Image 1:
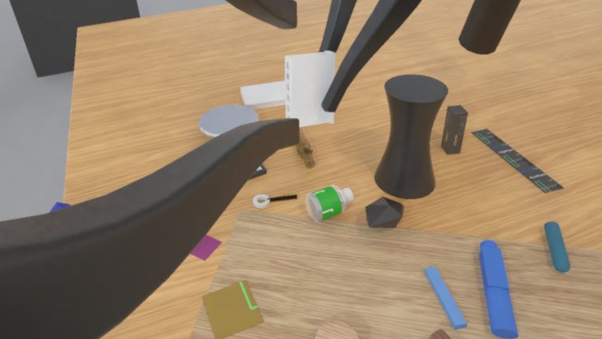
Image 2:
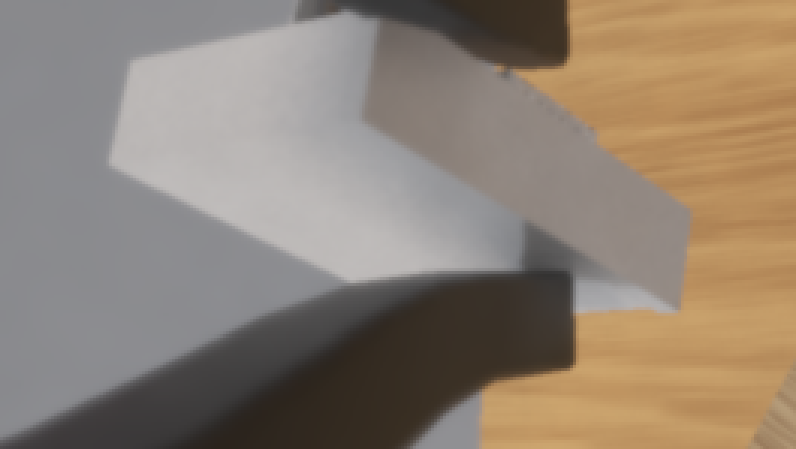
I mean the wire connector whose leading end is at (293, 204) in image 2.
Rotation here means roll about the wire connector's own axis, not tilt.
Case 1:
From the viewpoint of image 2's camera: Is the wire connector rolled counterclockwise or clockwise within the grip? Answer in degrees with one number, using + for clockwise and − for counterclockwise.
19

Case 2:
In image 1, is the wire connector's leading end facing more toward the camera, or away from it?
toward

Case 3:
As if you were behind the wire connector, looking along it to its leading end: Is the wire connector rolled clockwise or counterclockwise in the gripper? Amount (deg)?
19° clockwise

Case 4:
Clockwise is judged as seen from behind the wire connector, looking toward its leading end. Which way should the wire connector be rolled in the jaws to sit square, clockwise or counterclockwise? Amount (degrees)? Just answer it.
19° counterclockwise

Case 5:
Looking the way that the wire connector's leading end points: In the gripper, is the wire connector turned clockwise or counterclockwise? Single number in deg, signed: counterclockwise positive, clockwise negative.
-19
